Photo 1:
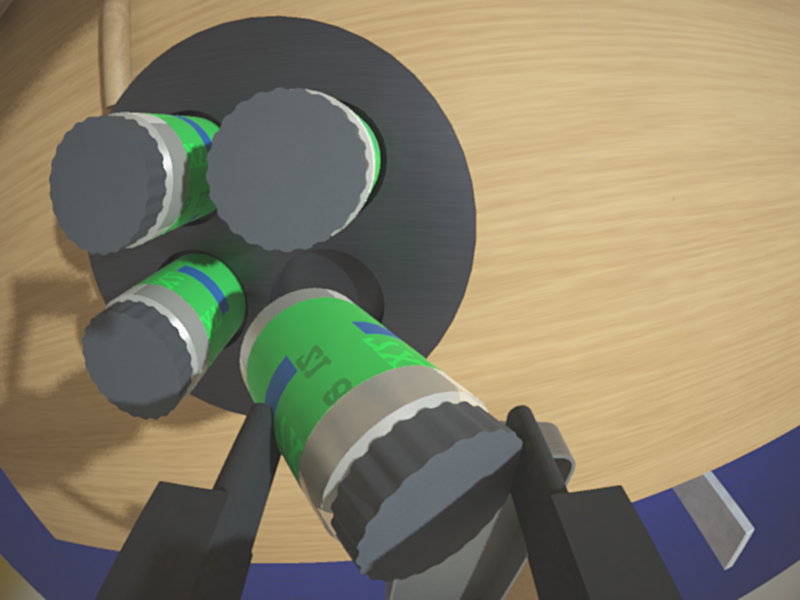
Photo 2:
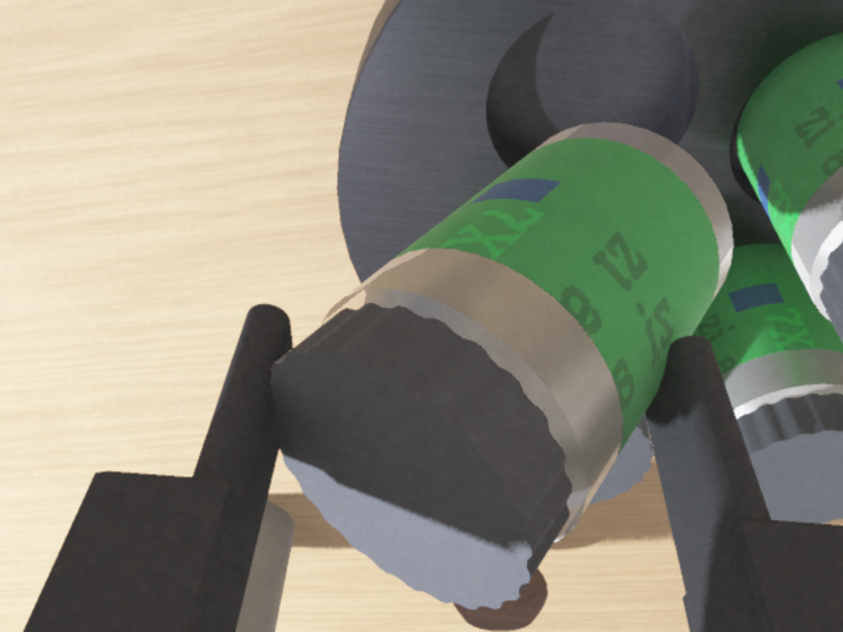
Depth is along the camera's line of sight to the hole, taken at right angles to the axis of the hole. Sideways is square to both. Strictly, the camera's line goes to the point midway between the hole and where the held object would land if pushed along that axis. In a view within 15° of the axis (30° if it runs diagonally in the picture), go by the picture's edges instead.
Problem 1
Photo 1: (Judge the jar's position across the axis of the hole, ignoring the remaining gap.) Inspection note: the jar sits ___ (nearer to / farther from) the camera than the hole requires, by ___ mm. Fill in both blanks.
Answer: Nearer to, 2.6 mm
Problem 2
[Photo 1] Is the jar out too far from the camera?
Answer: No
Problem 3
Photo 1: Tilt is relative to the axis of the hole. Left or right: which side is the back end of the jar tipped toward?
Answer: Right
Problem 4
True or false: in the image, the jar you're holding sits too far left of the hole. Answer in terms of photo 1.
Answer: True
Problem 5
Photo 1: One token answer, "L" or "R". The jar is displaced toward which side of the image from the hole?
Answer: L
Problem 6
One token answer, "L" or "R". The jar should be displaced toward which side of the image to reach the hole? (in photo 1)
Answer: R
